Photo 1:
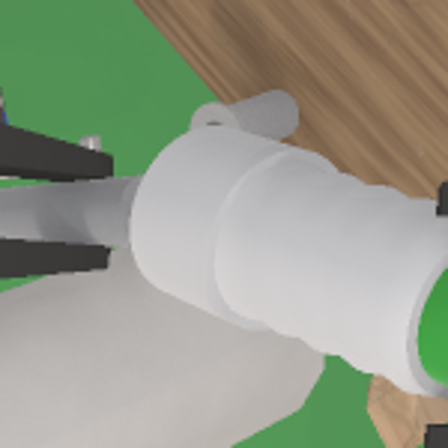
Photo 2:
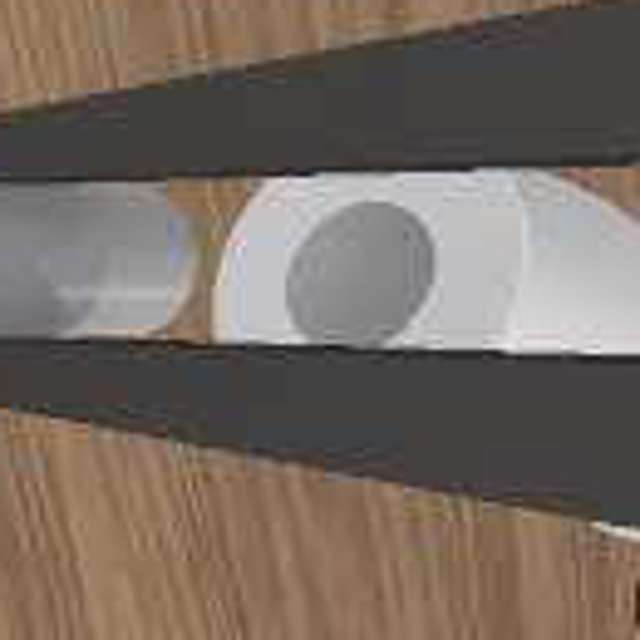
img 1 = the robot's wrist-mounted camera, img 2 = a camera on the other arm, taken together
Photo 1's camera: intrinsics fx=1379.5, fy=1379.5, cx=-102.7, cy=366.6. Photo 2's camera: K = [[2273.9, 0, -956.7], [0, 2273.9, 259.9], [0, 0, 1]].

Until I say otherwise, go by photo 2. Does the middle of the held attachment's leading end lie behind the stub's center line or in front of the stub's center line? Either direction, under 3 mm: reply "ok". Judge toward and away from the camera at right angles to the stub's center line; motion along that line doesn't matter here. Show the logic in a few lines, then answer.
Photo 2: leading end at (358, 276), stub at (131, 260)
Photo 1: leading end at (199, 211), stub at (147, 210)
Let g be the gap along the axis, d the offset away from photo 2's camera, and s the offset downward in photo 2
s ≈ 1.1 mm
In photo 2 it looks 13.0 mm out along the axis: 0.65 g - 0.76 d = 13.0
In photo 1 it looks 6.3 mm out along the axis: 0.65 g + 0.76 d - 0.09 s = 6.3
Solving: g = 14.9 mm, d = -4.3 mm
Answer: in front
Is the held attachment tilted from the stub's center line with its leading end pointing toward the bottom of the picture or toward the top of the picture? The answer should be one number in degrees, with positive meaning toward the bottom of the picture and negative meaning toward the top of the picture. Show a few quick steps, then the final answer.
Leading end at (358, 276)
10 mm back along its center line: (459, 319)
If it were straight, that would be at (461, 276)
The difference has a component of 43.1 px toward the bottom of the picture
At about 15.33 px/mm, that's 43.1 / 15.33 = 2.8 mm
Its back end leans asin(2.8 / 10) = 16° that way, so its leading end points toward the top of the picture
Answer: -16
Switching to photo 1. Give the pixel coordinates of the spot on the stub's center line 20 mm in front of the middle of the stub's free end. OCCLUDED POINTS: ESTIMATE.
(256, 203)
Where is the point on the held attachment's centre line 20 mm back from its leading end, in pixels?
(315, 255)
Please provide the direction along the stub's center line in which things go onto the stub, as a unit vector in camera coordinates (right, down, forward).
[-0.50, -0.06, 0.86]
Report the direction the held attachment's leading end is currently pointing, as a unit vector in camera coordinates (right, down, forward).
[-0.46, -0.34, 0.82]
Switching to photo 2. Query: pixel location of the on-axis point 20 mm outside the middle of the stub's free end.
(347, 260)
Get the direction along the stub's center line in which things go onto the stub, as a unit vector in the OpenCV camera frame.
[-0.91, 0.00, -0.41]
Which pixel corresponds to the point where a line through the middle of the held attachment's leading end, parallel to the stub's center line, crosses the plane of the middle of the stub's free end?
(192, 277)
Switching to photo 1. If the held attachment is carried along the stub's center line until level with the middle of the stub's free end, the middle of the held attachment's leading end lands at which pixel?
(120, 215)
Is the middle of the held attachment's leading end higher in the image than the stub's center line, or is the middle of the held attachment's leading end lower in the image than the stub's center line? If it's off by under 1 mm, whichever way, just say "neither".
neither
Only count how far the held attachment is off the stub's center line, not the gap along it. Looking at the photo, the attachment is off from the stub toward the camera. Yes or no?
Yes
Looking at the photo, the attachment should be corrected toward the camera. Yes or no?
No
